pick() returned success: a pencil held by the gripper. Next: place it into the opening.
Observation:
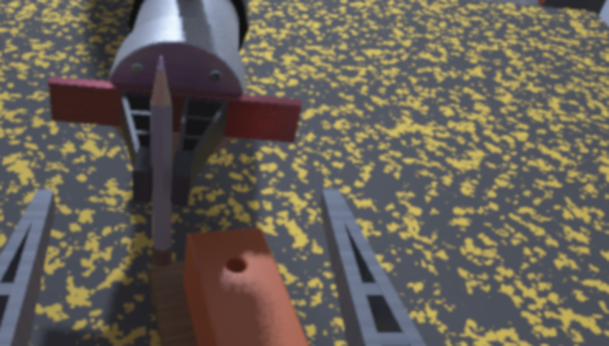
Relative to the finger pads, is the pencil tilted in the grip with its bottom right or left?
Right
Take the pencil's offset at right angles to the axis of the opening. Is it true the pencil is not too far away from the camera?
Yes
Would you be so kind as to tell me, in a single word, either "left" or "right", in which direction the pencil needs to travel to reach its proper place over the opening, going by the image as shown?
right
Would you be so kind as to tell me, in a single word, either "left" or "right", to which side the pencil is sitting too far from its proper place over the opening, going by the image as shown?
left
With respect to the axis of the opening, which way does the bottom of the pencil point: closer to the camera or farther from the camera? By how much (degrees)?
Closer, 10°
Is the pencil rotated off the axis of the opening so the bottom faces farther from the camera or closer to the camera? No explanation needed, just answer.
Closer
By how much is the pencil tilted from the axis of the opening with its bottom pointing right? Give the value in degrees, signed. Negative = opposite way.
4
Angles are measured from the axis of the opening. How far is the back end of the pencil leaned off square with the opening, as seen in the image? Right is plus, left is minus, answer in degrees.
-4°
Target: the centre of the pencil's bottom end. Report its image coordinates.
[162, 262]
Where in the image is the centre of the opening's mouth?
[236, 264]
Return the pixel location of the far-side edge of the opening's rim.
[236, 257]
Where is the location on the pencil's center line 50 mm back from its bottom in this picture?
[161, 150]
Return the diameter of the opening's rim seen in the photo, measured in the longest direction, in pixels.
21 px
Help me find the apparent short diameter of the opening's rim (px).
15 px
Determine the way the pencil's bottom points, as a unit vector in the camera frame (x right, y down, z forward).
[-0.01, 0.88, 0.48]
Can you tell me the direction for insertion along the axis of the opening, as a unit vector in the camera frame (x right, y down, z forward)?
[-0.06, 0.78, 0.62]
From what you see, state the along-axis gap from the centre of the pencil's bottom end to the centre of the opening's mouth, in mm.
3.8 mm
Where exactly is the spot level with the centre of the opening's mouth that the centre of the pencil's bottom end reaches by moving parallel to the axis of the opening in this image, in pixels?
[161, 268]
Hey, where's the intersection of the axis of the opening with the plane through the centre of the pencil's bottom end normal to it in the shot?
[237, 257]
